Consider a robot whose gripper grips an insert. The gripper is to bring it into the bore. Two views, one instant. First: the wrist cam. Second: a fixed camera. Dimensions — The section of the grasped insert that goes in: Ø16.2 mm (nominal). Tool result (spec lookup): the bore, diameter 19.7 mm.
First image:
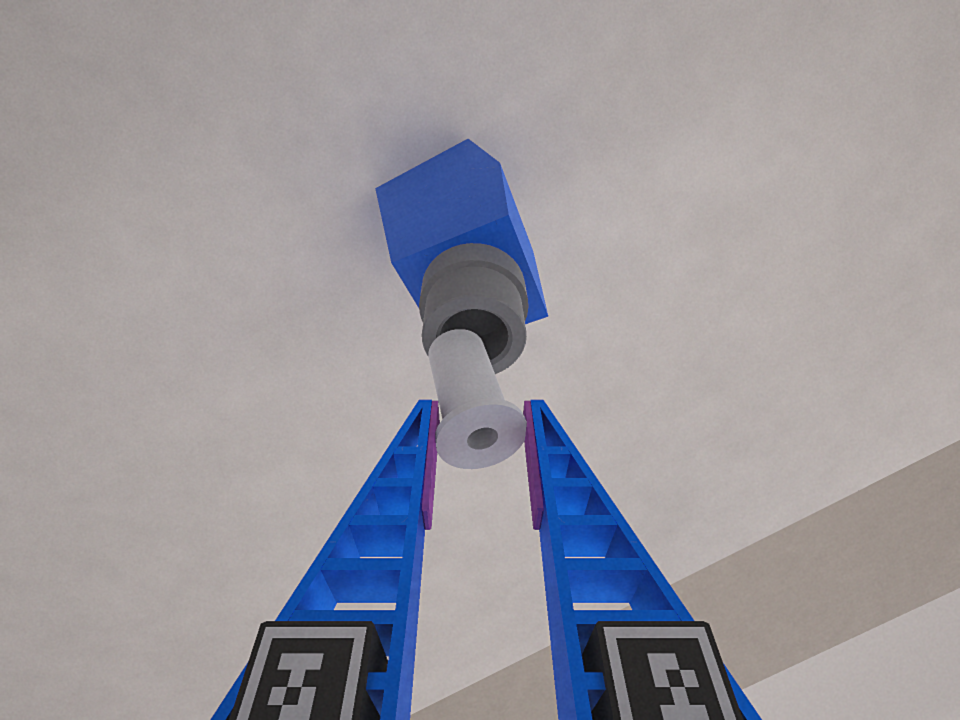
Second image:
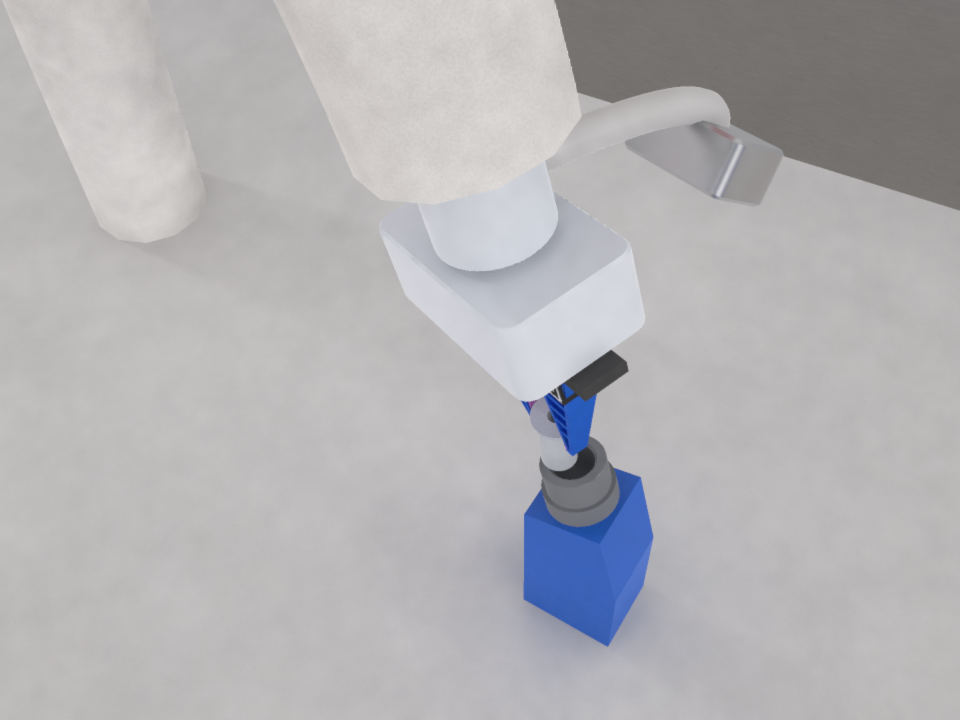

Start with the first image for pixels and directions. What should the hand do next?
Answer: Tilt the insert's back end 12 degrees to the left, pivoting on its leading end. Shift the insert 5 mm to the right and 3 mm nearer to the camera. Then push it straight in.

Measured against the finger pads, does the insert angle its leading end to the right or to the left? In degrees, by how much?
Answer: Left, 12 degrees
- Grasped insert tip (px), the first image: (456, 352)
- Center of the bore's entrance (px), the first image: (474, 340)
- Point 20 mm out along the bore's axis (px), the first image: (474, 388)
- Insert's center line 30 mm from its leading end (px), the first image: (479, 428)
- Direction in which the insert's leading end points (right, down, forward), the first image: [-0.21, -0.62, 0.76]
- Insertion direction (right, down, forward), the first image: [-0.01, -0.64, 0.76]
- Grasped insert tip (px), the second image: (559, 454)
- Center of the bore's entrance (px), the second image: (572, 460)
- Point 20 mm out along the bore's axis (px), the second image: (564, 431)
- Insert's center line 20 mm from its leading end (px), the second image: (557, 431)
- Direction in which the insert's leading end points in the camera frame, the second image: [0.11, 0.57, 0.81]
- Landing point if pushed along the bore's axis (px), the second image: (560, 457)
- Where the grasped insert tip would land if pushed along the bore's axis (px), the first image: (456, 348)
